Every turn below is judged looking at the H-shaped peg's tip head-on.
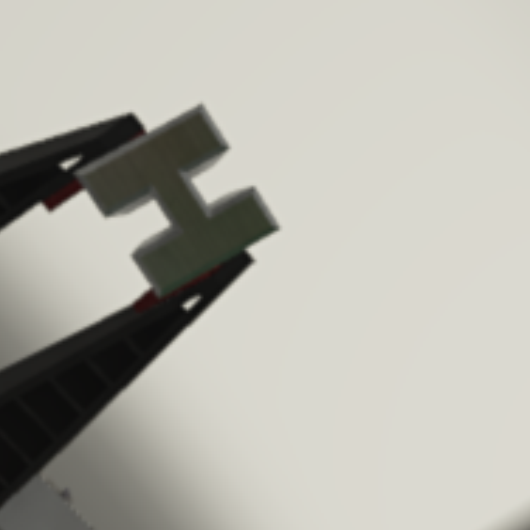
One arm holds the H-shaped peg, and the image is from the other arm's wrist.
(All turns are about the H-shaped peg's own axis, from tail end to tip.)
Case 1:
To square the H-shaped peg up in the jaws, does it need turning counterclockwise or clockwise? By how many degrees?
7° counterclockwise
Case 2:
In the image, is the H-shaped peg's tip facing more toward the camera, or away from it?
toward
